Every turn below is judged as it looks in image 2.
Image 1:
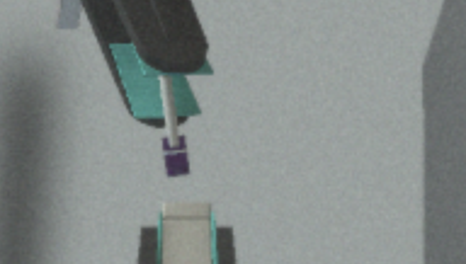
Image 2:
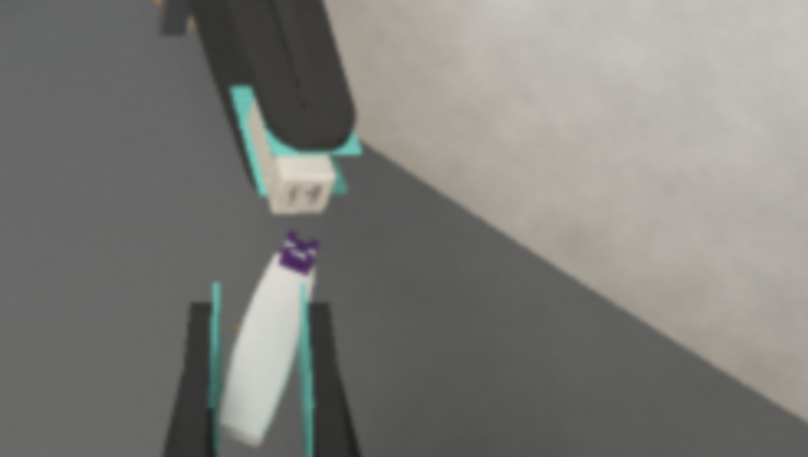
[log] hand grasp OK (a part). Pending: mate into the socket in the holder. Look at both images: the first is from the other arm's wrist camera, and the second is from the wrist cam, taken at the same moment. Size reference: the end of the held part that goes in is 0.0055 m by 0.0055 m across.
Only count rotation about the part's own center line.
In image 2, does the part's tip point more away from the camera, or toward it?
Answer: away
